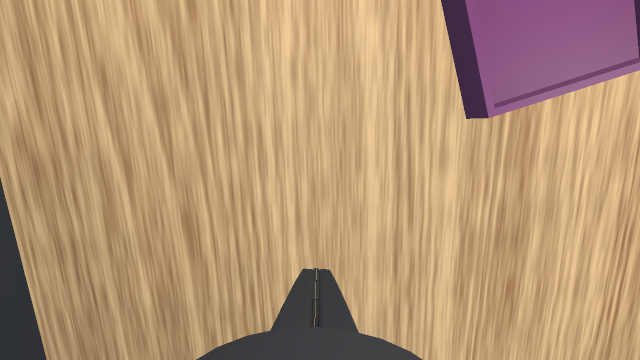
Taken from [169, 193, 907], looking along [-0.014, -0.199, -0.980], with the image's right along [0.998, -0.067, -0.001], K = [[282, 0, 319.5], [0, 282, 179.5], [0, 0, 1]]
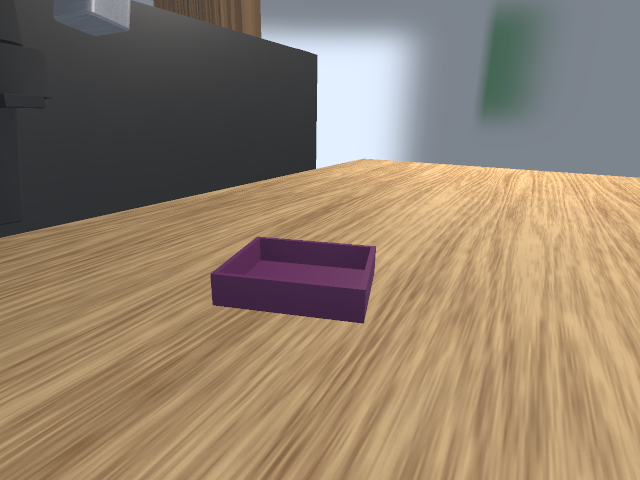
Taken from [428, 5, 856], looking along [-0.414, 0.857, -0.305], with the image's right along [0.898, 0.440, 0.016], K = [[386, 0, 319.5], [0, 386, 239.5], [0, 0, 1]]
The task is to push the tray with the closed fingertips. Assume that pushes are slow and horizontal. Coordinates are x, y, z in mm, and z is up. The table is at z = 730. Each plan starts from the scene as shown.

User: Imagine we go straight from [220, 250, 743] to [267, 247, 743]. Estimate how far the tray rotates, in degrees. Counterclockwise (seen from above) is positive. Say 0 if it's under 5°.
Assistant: 0

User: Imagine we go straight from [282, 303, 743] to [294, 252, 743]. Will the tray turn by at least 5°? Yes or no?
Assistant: No

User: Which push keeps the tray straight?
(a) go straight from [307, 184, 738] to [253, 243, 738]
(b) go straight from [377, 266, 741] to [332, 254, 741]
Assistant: (b)

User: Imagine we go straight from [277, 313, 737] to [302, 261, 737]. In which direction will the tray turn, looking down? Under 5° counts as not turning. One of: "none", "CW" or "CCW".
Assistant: CW

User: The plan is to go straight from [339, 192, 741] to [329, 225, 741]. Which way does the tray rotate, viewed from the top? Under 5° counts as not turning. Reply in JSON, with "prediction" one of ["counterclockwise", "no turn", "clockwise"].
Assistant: {"prediction": "counterclockwise"}

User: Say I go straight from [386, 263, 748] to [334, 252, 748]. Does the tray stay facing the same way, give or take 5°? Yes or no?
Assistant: Yes
